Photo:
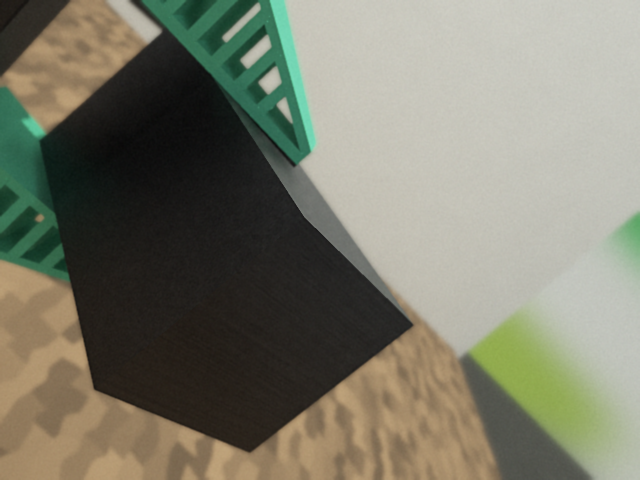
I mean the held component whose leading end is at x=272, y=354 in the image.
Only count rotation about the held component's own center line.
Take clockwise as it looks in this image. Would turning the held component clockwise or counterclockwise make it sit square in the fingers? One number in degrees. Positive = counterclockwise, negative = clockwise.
7
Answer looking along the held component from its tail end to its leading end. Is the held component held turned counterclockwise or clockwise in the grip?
counterclockwise
